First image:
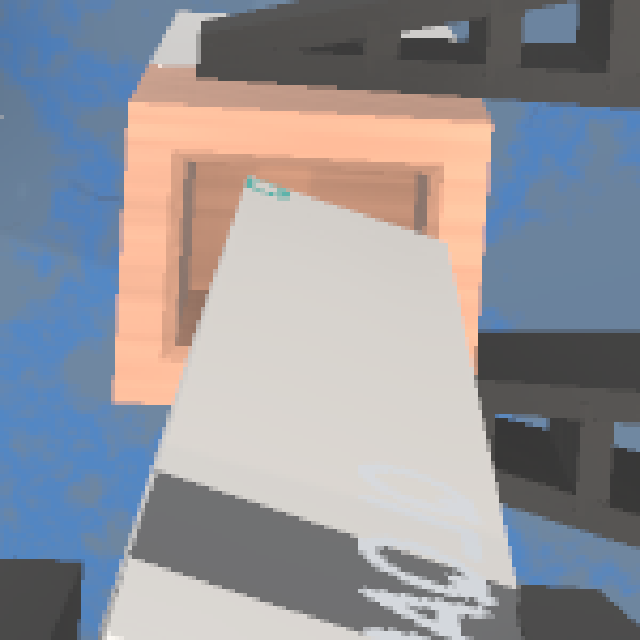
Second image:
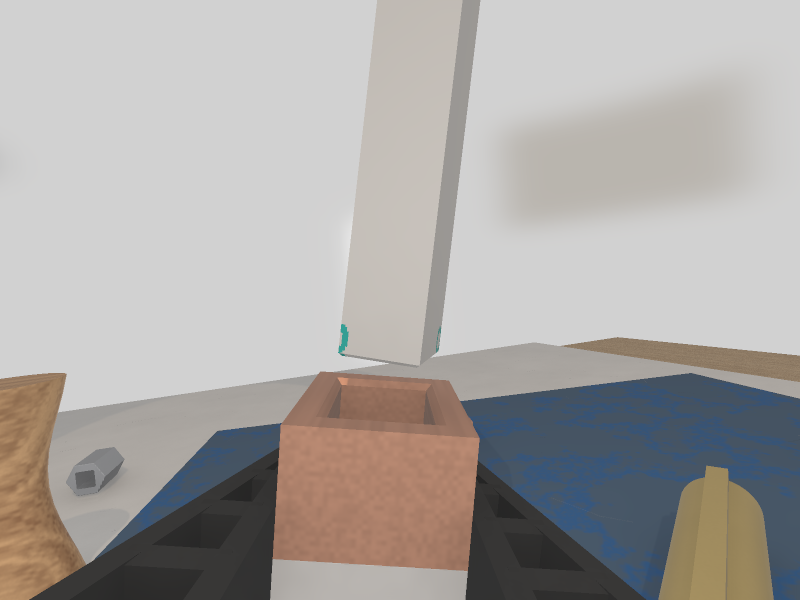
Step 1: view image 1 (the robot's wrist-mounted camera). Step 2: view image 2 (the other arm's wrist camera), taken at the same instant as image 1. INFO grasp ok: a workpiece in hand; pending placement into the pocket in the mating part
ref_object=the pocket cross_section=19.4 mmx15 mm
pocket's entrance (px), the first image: [301, 263]
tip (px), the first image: [323, 278]
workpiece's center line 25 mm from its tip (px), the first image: [315, 380]
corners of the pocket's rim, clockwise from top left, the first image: [184, 163], [429, 177], [417, 361], [174, 349]
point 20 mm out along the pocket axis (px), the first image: [298, 345]
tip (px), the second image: [392, 354]
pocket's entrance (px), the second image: [383, 397]
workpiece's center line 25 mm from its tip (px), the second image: [412, 188]
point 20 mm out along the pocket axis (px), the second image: [392, 269]
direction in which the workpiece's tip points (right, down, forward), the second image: [-0.11, 0.99, 0.04]
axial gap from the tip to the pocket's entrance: 7.2 mm
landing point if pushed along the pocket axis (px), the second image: [389, 401]
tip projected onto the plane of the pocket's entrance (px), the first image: [323, 252]

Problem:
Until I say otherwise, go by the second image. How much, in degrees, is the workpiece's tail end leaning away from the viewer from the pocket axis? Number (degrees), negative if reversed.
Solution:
1

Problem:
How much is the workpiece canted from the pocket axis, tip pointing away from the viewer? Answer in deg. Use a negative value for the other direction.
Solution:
-1

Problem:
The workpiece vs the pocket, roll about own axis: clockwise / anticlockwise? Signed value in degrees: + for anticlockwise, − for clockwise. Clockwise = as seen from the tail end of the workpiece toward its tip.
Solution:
-15

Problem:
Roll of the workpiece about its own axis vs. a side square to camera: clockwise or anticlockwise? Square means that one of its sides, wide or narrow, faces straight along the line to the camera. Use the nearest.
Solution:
clockwise

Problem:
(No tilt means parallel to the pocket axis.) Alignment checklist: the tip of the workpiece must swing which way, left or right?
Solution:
right

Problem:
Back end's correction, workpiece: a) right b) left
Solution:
b

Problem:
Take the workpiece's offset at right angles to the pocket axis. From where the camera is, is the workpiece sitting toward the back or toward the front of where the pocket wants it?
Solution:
front

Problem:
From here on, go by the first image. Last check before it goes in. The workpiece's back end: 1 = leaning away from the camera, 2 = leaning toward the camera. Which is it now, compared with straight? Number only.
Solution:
2
